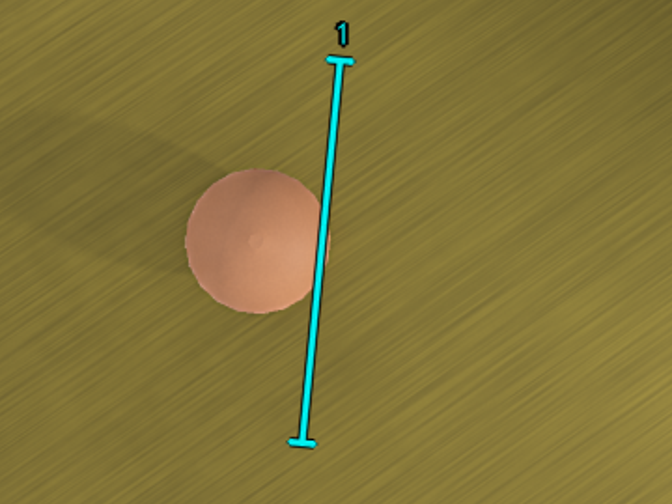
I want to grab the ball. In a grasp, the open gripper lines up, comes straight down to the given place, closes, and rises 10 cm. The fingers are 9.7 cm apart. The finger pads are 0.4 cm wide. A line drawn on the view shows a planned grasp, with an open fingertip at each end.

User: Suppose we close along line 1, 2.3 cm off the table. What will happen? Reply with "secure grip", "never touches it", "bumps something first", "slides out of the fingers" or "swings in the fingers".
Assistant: slides out of the fingers
